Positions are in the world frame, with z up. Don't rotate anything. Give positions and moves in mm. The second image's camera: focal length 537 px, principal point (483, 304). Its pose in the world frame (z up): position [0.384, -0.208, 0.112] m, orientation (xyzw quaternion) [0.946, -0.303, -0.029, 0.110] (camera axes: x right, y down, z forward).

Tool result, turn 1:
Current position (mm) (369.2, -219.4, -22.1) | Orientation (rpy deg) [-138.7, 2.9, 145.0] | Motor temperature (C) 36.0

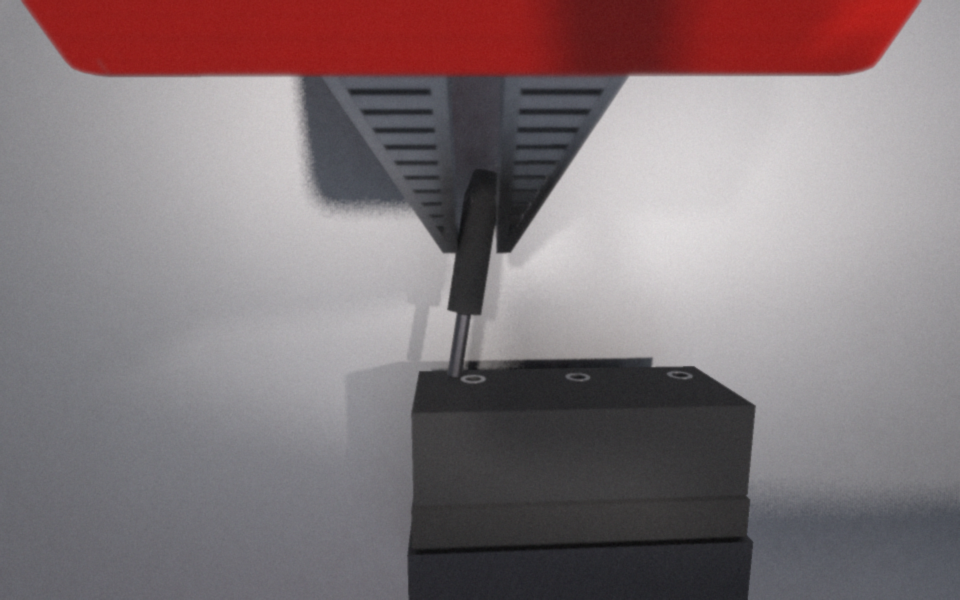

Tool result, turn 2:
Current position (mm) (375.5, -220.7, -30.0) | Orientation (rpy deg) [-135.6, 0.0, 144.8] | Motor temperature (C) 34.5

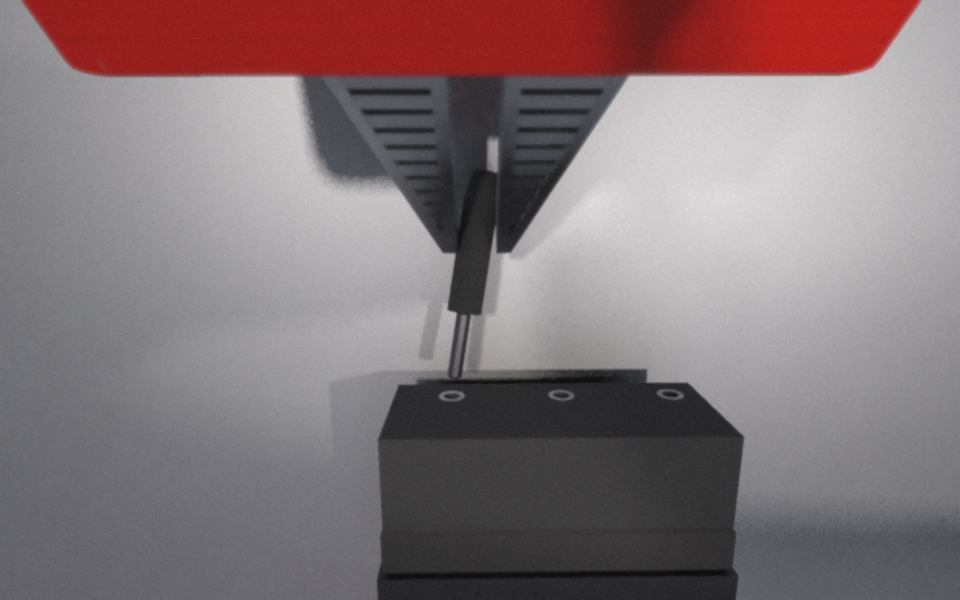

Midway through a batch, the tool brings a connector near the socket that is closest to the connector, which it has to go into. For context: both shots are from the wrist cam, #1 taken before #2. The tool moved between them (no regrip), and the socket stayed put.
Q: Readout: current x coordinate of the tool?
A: 375.5
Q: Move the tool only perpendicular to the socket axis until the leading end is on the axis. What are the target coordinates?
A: (375.0, -220.4, -26.9)
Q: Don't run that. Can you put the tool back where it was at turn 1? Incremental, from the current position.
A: (-6.3, 1.3, 7.9)
